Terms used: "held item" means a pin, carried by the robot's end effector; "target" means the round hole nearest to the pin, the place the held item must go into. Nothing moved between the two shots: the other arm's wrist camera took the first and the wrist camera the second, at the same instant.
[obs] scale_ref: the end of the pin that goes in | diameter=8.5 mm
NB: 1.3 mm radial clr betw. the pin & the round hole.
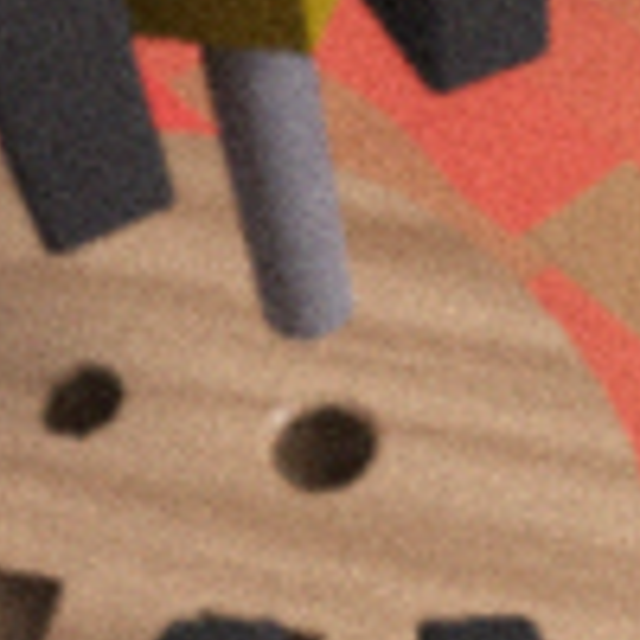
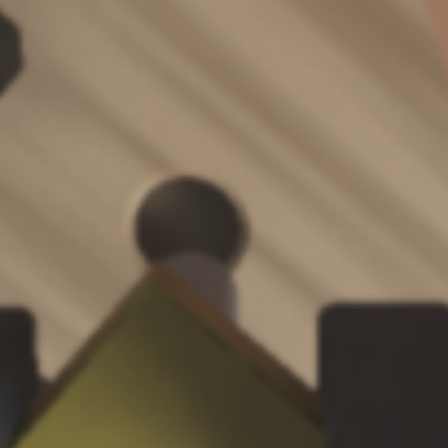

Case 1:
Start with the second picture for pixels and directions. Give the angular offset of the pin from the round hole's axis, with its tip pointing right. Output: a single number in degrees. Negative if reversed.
0

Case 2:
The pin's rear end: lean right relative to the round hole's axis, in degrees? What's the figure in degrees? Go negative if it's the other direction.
0

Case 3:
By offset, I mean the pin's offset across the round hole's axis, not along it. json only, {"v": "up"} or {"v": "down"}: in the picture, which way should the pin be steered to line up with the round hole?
{"v": "up"}

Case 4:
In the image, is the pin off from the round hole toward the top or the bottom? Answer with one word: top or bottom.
bottom

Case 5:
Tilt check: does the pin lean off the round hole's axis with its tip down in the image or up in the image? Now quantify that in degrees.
0°

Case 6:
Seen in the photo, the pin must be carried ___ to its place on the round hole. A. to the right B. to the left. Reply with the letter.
B

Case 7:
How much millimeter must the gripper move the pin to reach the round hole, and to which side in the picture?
1.2 mm to the left
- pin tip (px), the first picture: [307, 303]
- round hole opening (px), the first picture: [320, 442]
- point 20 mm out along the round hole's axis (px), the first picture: [294, 328]
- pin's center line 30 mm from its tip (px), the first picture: [258, 62]
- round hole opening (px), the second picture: [186, 231]
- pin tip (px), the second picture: [191, 299]
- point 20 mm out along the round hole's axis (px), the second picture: [178, 268]
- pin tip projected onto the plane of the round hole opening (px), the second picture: [199, 248]
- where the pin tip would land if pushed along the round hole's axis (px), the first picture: [338, 450]

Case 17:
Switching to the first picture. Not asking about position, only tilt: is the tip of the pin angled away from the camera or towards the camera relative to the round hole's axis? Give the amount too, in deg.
0°

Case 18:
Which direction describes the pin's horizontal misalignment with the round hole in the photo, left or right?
Right

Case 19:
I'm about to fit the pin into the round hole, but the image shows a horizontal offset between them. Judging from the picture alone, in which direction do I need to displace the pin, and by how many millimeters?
Left, 1.6 mm.
